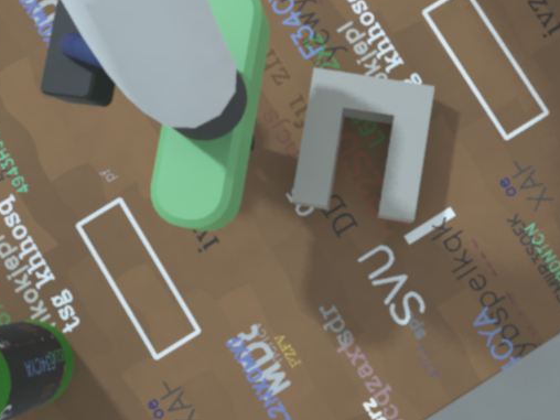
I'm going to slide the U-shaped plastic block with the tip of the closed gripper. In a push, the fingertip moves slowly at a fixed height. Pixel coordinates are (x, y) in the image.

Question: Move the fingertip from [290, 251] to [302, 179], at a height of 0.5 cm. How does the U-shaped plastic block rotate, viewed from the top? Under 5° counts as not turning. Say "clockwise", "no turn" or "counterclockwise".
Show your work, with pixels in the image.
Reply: In the image, it goes mostly up.
The center of mass is at [364, 139].
The push's line passes left of the center of mass.
Pushing up, left of the center of mass, turns it clockwise.
Answer: clockwise
